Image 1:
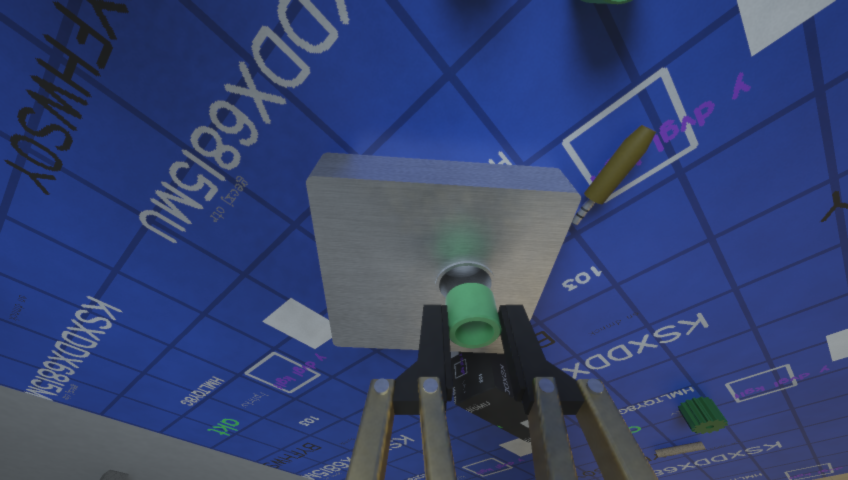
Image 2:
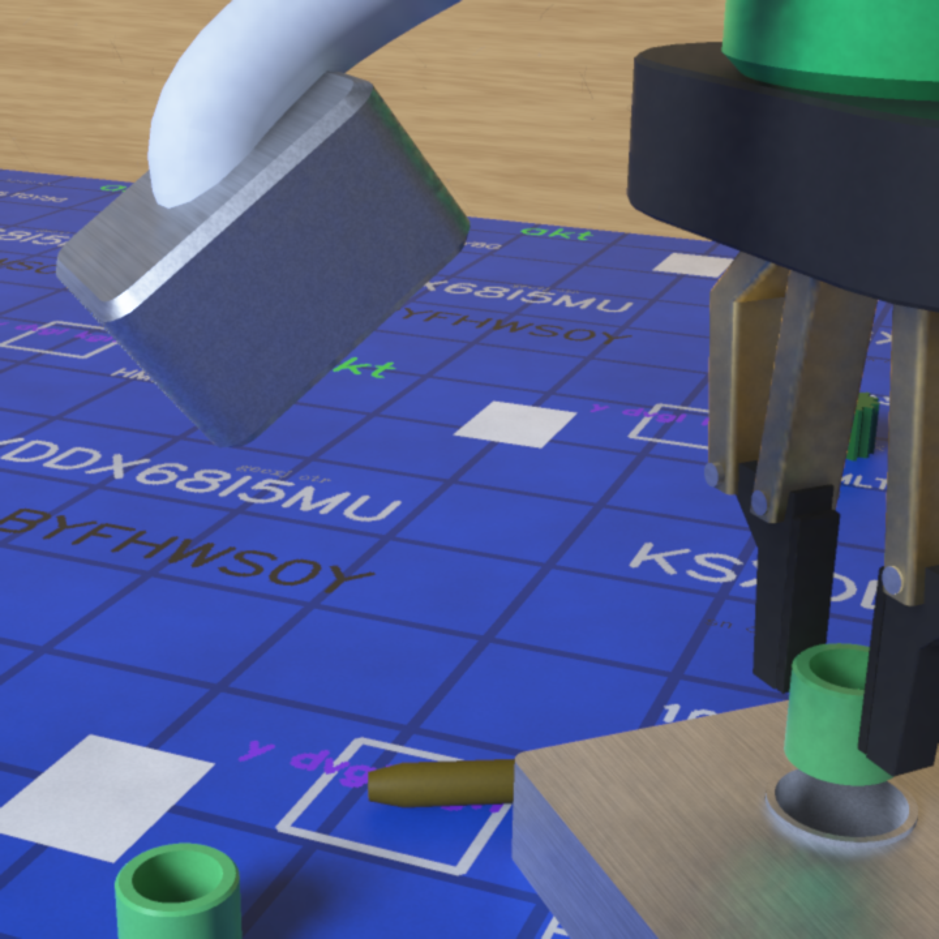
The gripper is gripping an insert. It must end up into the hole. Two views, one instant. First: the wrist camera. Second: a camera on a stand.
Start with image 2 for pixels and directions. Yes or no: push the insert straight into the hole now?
Yes. It's lined up and straight, so push it straight in.
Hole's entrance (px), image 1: (465, 285)
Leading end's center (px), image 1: (469, 300)
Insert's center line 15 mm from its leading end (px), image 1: (473, 328)
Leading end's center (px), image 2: (843, 754)
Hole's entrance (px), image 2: (841, 799)
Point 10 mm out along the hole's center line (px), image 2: (847, 751)
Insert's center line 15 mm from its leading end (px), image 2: (851, 680)
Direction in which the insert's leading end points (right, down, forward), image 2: [-0.02, 0.93, 0.36]
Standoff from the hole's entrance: 9 mm
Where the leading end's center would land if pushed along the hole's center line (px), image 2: (838, 796)
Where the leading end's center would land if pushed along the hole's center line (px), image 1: (467, 285)
